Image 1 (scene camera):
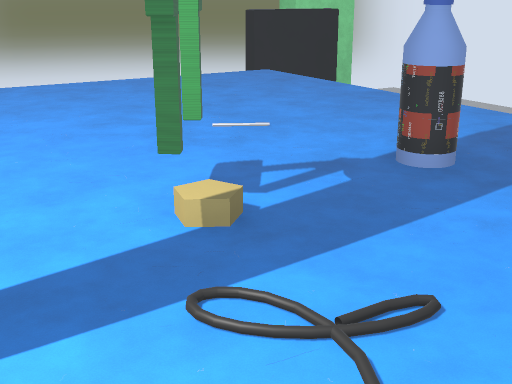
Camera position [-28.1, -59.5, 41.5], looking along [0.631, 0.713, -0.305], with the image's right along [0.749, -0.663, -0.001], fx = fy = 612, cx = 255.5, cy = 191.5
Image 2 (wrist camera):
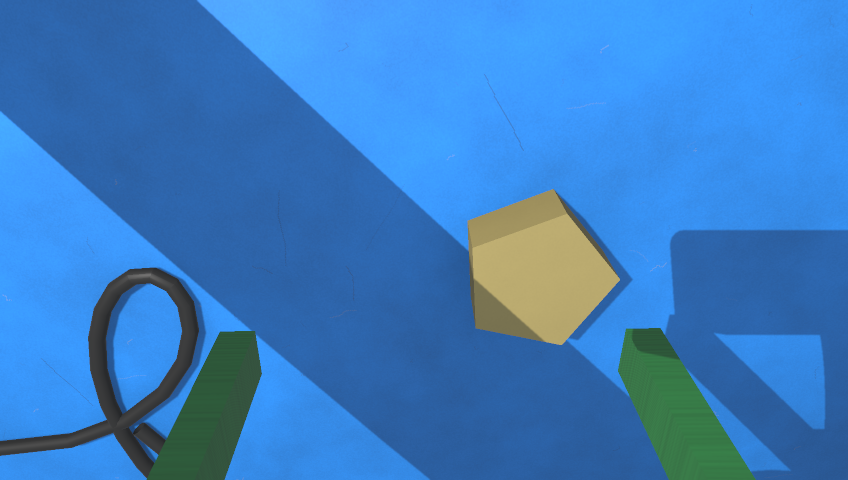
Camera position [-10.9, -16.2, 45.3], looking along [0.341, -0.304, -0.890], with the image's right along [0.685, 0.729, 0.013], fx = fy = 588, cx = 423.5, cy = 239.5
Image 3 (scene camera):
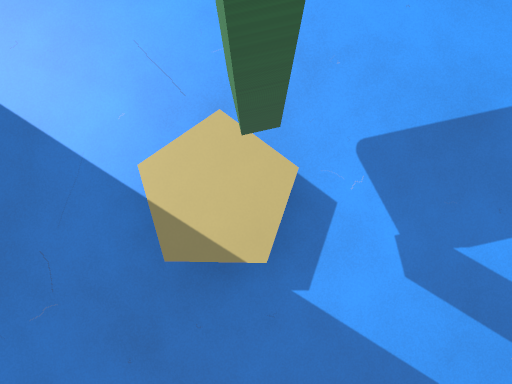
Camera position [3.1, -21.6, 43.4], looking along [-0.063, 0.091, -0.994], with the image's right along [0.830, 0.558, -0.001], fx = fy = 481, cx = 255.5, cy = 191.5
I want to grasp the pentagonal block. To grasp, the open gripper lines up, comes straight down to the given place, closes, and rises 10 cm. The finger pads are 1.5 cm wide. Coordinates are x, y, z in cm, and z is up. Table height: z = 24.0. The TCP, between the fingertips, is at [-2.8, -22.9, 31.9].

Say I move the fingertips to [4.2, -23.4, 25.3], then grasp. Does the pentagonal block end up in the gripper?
No.

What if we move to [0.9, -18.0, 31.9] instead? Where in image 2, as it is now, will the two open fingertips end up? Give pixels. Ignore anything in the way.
[473, 331] and [837, 329]

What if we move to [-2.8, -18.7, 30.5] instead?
[364, 240] and [726, 238]

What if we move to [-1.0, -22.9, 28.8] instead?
[322, 326] and [623, 324]
